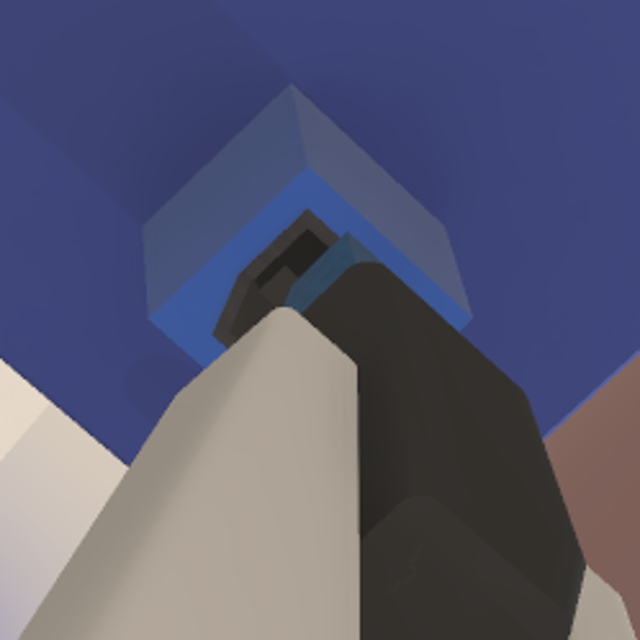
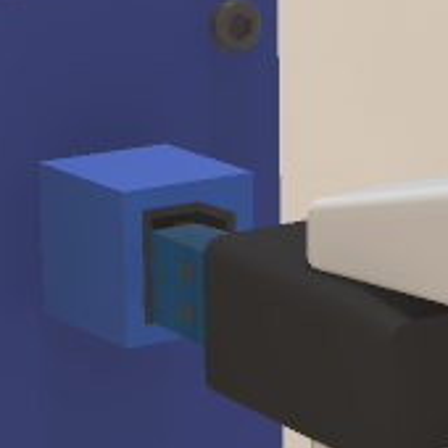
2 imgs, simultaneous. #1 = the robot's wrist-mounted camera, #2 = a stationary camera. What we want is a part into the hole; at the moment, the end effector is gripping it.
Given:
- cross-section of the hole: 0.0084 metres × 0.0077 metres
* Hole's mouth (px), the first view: (311, 318)
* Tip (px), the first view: (351, 318)
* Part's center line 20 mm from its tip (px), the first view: (386, 469)
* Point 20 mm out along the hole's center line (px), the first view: (340, 475)
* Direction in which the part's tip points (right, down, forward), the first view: [-0.09, -0.36, 0.93]
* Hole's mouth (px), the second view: (190, 259)
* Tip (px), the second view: (188, 269)
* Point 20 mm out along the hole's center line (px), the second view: (323, 309)
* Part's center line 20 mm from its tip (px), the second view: (320, 326)
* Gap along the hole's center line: 0.0037 m
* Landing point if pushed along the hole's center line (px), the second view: (164, 260)
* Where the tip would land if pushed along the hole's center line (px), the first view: (346, 292)

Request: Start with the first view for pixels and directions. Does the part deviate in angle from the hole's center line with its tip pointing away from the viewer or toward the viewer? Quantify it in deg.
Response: 2 degrees away

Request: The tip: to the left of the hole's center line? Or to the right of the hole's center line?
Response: Right

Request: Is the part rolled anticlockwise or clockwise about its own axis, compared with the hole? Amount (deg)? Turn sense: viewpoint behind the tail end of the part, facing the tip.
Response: 1 degree anticlockwise

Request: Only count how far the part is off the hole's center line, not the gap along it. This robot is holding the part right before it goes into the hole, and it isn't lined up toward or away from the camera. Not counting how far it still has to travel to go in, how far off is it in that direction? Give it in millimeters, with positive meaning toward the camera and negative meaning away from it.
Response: +1.2 mm

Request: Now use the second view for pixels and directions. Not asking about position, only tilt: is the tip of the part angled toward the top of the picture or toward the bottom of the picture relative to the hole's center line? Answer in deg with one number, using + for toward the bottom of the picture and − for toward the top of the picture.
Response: -1

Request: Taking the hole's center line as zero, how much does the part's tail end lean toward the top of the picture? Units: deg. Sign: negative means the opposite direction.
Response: -1

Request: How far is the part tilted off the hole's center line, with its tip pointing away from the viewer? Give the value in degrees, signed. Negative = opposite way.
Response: 0
